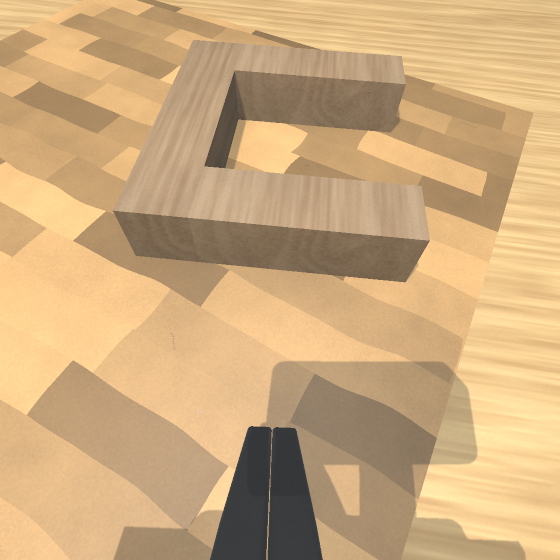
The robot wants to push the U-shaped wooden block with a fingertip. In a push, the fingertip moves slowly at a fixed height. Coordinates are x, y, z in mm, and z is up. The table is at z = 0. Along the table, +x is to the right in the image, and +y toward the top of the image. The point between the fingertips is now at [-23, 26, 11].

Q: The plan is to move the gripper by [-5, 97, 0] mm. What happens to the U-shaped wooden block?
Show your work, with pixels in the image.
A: The push goes from [271, 438] to [262, 190].
In the image, it goes mostly up.
The center of mass is at [263, 142].
The push's line passes through the center of mass.
Pushing up, through the center of mass, slides it with almost no turn.
Answer: It slides along with almost no turn.

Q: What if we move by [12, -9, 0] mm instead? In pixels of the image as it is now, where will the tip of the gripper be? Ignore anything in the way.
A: [315, 476]
